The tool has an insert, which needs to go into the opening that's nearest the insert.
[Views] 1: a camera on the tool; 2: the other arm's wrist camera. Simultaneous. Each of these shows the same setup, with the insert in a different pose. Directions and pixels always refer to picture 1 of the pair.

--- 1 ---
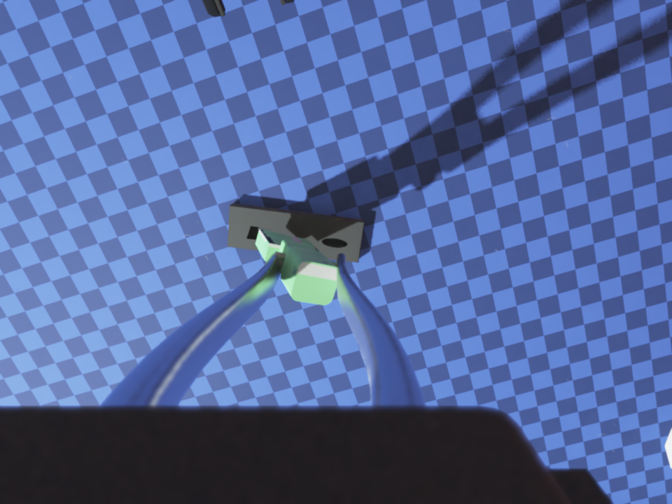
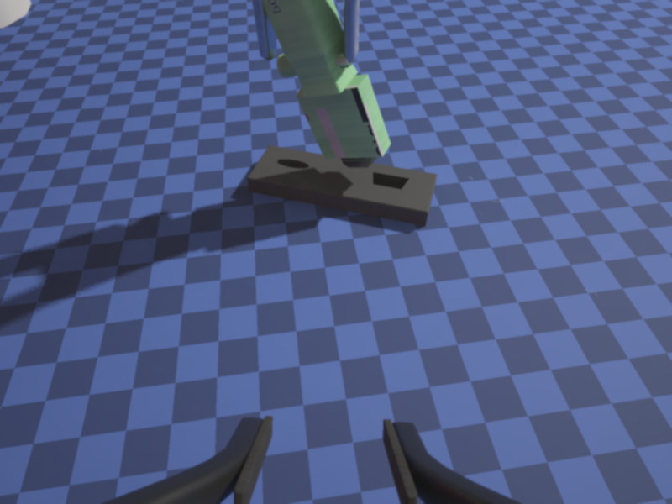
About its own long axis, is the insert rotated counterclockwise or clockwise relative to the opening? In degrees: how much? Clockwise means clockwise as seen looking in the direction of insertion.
Clockwise, 10°
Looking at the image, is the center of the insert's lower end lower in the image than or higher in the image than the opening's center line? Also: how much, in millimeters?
Lower, 2 mm

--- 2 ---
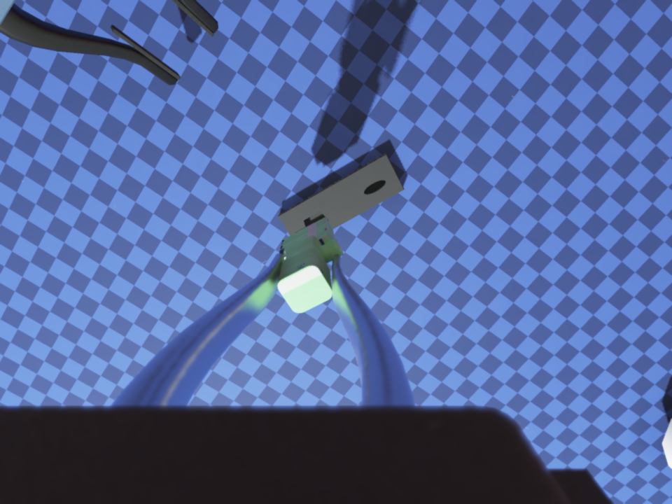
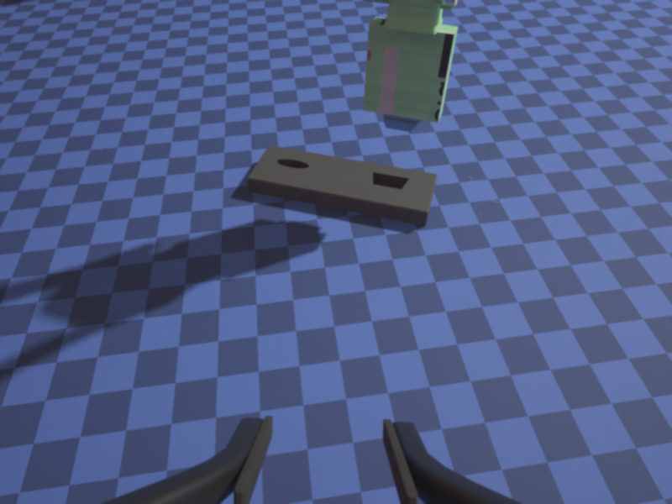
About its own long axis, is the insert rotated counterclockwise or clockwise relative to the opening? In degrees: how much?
Clockwise, 2°
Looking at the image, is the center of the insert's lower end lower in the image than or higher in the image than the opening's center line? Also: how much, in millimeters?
Lower, 1 mm
